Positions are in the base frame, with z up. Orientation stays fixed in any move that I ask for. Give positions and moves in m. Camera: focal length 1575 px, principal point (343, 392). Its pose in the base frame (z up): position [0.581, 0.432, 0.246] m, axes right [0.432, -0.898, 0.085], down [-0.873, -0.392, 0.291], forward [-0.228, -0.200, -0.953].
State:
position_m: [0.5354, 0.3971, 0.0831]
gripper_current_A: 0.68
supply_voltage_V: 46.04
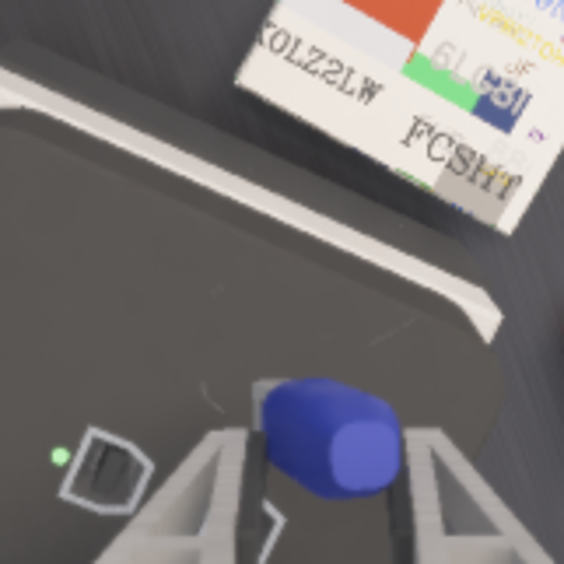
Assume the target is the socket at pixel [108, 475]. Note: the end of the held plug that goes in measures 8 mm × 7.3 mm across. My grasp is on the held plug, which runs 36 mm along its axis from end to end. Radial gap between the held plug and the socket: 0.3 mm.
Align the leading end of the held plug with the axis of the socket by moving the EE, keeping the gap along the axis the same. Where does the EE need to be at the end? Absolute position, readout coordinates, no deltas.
[0.5141, 0.4114, 0.0831]

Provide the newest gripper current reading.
0.68 A
